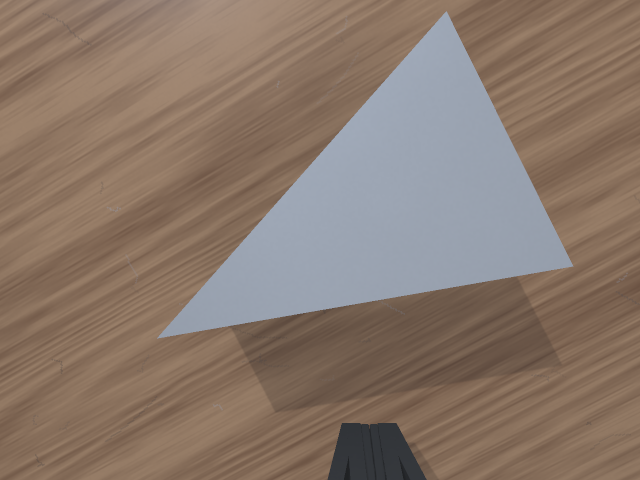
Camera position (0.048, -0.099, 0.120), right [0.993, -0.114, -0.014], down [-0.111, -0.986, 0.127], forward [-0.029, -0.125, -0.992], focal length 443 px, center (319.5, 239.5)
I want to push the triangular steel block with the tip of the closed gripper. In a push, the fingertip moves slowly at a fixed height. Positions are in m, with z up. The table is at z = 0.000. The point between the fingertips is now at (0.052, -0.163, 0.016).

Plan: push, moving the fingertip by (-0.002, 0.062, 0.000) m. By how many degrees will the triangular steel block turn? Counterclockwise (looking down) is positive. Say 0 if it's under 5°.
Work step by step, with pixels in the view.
The push goes from (368, 437) to (332, 192).
In the view, it goes mostly up.
The center of mass is at (376, 205).
The push's line passes left of the center of mass.
Pushing up, left of the center of mass, turns it clockwise.
Answer: -26

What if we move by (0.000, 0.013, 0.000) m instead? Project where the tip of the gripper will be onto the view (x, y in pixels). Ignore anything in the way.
(363, 386)

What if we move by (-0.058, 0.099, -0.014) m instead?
(101, 73)
